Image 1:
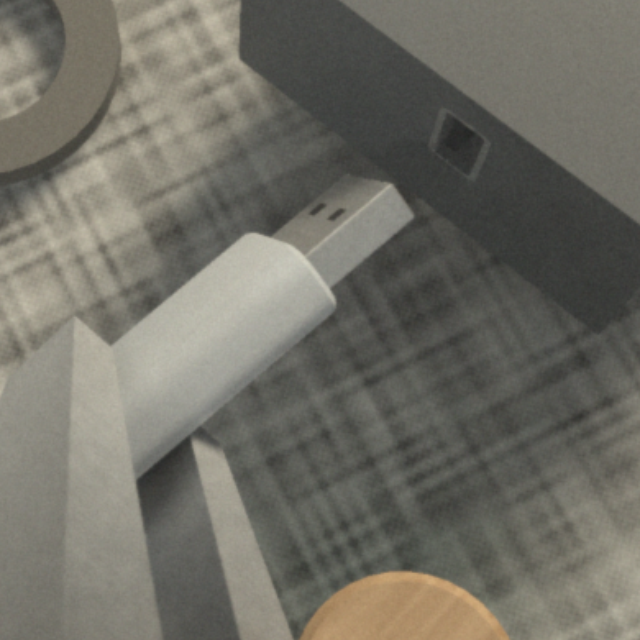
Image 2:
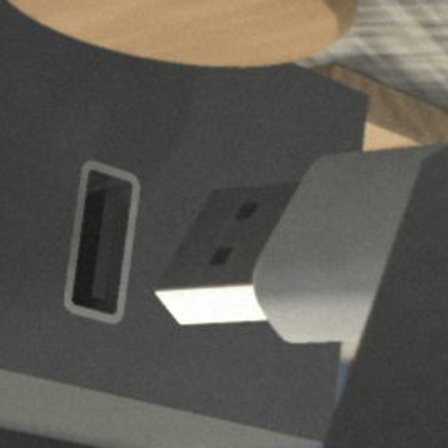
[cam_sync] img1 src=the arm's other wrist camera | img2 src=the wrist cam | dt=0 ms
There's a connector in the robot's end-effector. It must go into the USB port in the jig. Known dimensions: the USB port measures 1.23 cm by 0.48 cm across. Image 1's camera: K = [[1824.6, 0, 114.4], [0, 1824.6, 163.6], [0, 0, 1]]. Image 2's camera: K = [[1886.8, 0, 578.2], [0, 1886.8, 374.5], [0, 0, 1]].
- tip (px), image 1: (380, 194)
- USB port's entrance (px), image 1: (458, 144)
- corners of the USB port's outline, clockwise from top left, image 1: (447, 111), (485, 139), (469, 176), (433, 149)
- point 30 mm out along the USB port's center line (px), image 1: (276, 360)
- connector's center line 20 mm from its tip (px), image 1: (233, 317)
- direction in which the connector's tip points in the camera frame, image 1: [0.77, -0.62, 0.16]
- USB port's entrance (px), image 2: (102, 242)
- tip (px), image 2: (196, 256)
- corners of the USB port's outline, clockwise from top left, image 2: (88, 167), (133, 182), (115, 316), (70, 304)
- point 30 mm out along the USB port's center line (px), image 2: (336, 204)
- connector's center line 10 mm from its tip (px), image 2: (287, 249)
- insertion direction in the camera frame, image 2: [-0.77, 0.06, 0.64]
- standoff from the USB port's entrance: 9.9 mm
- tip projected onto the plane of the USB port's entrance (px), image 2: (124, 266)
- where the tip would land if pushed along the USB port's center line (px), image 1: (440, 124)
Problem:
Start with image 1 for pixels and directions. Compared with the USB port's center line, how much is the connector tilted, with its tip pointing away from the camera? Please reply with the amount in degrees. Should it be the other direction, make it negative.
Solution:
-1.2
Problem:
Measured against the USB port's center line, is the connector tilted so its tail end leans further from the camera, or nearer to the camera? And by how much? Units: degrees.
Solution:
1.2° further
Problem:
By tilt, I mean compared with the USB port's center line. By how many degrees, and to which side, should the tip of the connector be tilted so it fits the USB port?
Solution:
9.3° to the left
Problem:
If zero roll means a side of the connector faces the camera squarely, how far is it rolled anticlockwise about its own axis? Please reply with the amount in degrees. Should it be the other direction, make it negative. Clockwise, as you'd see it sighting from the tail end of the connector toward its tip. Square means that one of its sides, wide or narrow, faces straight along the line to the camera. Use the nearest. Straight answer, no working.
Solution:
-18.7
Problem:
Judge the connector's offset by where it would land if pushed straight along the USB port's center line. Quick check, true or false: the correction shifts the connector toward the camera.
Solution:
False
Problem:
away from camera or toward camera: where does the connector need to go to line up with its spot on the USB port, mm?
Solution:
away from camera, 1.2 mm
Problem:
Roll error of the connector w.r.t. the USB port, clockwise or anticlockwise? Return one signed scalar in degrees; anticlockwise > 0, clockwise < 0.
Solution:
-28.7
